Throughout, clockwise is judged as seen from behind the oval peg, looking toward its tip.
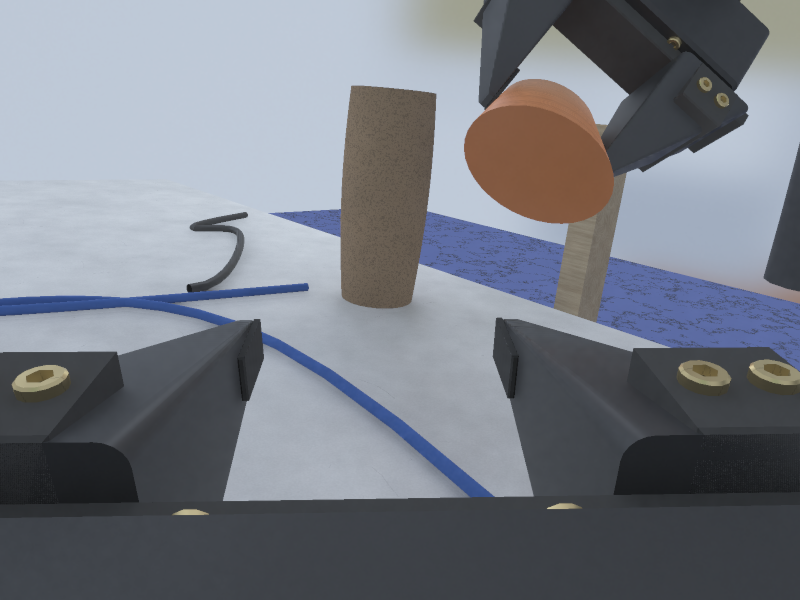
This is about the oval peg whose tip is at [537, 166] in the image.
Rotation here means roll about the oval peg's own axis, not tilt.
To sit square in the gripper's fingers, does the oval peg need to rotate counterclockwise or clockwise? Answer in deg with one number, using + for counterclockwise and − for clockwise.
13.7

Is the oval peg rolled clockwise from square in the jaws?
Yes
